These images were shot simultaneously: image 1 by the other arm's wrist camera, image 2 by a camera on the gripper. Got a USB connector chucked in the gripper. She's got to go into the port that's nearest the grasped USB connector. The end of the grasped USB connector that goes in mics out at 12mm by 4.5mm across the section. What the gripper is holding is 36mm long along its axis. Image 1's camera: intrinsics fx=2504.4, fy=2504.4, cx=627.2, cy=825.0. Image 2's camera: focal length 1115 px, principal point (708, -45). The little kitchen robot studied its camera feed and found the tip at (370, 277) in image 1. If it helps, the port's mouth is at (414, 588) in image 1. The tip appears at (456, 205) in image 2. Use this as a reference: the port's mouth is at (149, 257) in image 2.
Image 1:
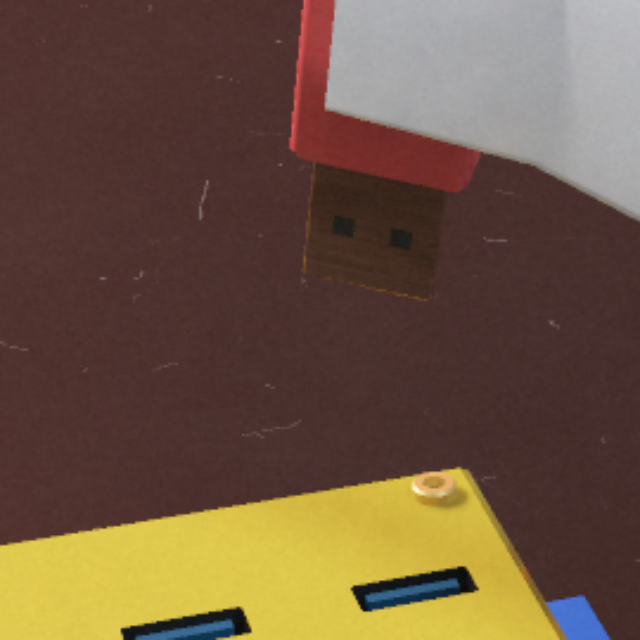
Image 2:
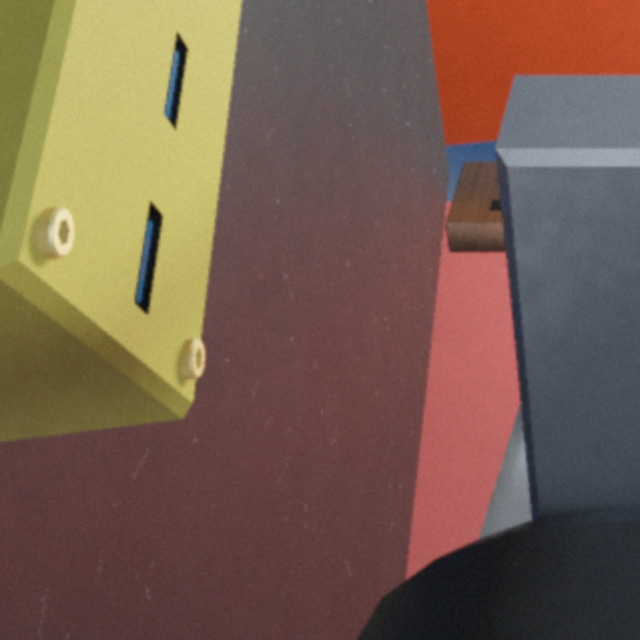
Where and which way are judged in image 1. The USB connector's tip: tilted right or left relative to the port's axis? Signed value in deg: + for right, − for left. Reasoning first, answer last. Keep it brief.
Tip at (370, 277)
10 mm back along its center line: (382, 178)
If it were straight, that would be at (366, 176)
The difference has a component of 16.0 px right
At about 11.2 px/mm, that's 16.0 / 11.2 = 1.4 mm
Its back end leans asin(1.4 / 10) = 8° that way, so its tip points left
=> -8
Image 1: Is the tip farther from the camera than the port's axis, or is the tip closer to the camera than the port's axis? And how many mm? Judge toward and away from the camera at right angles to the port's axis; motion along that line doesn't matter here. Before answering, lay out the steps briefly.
Image 1: tip at (370, 277), port at (414, 588)
Image 2: tip at (456, 205), port at (149, 257)
Let g be the gap along the axis, d the offset away from image 1's camera, and s the offset to the right in image 1
s ≈ -3.1 mm
In image 1 it looks 28.7 mm out along the axis: 0.82 g + 0.57 d = 28.7
In image 2 it looks -2.2 mm across the axis (down is positive): 0.62 d + 0.79 s = -2.2
Solving: g = 34.7 mm, d = 0.4 mm
=> Farther, 0.4 mm
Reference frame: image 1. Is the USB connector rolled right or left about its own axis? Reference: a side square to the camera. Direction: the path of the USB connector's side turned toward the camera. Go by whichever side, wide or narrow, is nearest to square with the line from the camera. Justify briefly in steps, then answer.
Across its tip, its midline runs from (307, 263) to (434, 291)
Square to the camera, that would run from (305, 268) to (435, 287)
So it's rolled about 9° left
=> Left
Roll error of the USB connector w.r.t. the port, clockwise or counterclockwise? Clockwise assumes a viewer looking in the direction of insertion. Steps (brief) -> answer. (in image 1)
Across its tip, its midline runs from (307, 263) to (434, 291)
Matched to the port, that would run from (307, 279) to (432, 276)
So it's rolled about 28° clockwise
=> Clockwise
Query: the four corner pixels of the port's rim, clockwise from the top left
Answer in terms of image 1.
(349, 586), (465, 565), (479, 590), (362, 612)
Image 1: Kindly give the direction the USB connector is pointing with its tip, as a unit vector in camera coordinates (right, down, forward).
[-0.17, 0.75, 0.64]
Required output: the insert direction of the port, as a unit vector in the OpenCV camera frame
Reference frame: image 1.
[-0.03, 0.76, 0.64]
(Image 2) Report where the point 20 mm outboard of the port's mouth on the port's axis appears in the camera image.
(328, 238)
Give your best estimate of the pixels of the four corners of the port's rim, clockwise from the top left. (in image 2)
(149, 199), (163, 215), (148, 316), (133, 302)
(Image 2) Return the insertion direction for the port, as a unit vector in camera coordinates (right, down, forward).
[-0.99, 0.08, -0.13]
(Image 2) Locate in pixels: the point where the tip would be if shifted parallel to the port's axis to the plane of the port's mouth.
(156, 236)
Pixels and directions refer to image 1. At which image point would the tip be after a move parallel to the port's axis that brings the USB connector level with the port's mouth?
(383, 587)
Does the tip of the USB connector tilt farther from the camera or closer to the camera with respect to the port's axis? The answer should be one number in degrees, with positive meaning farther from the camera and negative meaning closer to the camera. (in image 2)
6
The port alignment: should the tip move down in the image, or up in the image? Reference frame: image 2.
Down
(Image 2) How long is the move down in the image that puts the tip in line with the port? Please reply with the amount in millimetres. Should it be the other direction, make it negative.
2.2
